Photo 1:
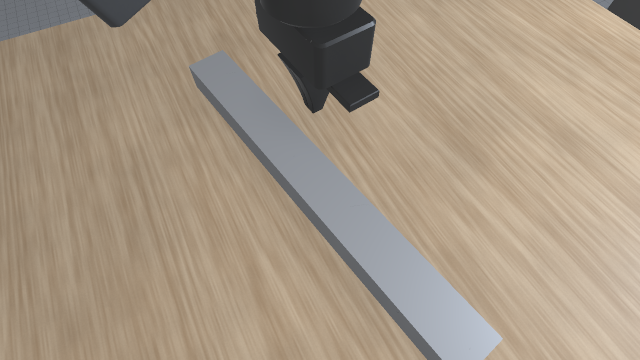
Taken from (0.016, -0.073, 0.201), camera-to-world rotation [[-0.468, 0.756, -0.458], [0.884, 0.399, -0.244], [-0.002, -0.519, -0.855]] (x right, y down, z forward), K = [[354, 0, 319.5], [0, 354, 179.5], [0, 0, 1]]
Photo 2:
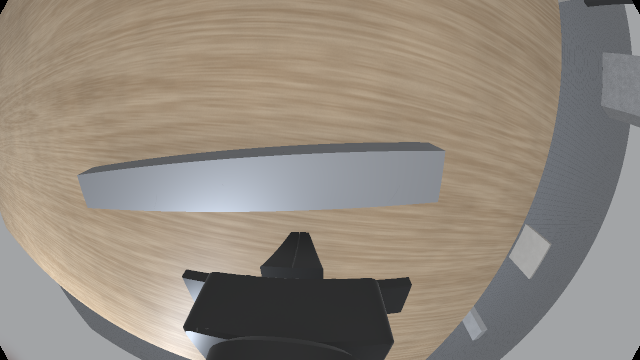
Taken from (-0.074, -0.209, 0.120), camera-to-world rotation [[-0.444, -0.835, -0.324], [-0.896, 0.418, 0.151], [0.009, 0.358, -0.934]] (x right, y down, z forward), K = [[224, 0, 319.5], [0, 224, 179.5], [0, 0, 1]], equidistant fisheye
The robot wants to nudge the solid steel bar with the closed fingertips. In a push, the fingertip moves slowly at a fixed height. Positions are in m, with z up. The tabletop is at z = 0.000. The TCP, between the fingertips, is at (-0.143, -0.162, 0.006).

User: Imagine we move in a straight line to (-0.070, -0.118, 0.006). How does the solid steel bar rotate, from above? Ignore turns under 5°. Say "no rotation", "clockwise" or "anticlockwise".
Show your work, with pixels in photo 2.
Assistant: The push goes from (300, 237) to (182, 168).
In photo 2, it goes mostly left.
The center of mass is at (206, 180).
The push's line passes through the center of mass.
Pushing left, through the center of mass, slides it with almost no turn.
Answer: no rotation

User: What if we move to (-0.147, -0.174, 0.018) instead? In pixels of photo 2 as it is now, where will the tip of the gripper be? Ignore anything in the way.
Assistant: (320, 247)
